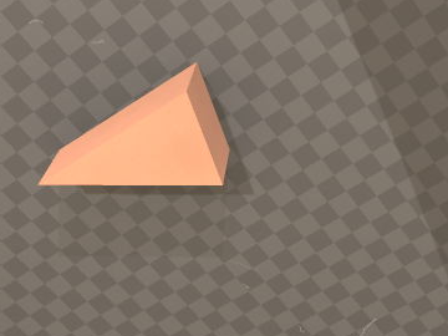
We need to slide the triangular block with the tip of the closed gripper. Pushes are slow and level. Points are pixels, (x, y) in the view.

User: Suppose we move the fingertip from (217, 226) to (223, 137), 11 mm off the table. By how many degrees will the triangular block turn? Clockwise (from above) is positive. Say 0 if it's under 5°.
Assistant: -27
